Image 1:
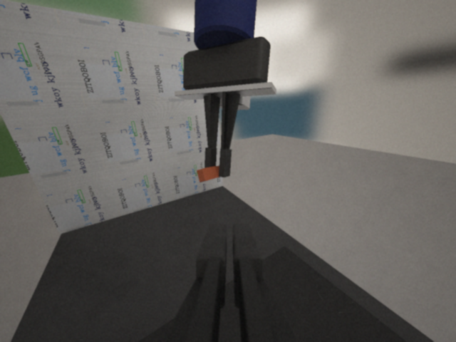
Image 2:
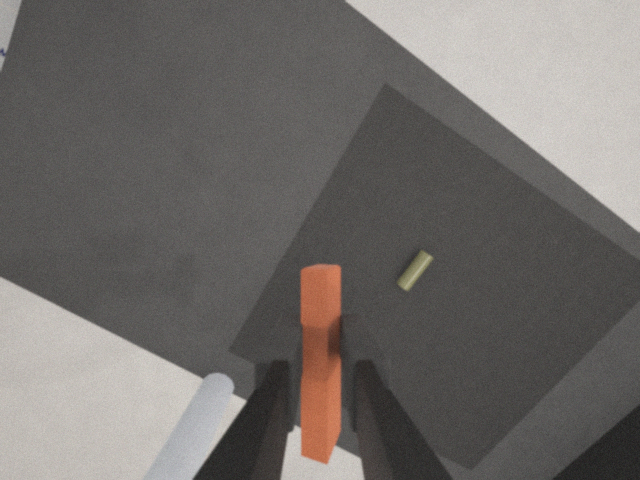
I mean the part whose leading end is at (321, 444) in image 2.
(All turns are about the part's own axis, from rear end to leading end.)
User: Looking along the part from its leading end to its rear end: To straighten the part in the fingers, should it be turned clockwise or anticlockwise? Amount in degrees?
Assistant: Clockwise, 20°
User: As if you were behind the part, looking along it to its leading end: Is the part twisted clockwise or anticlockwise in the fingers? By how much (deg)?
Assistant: Clockwise, 20°
